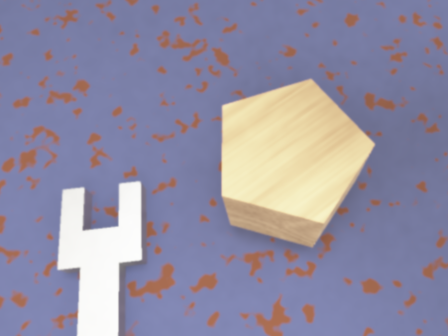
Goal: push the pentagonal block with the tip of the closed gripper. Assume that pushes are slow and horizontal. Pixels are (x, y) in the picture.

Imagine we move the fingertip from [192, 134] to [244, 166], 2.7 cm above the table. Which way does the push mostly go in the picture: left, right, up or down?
right

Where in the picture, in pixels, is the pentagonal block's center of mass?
[288, 167]

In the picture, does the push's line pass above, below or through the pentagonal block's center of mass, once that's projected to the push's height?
Below it

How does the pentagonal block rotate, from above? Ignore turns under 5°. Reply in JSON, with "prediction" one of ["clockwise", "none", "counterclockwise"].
{"prediction": "counterclockwise"}
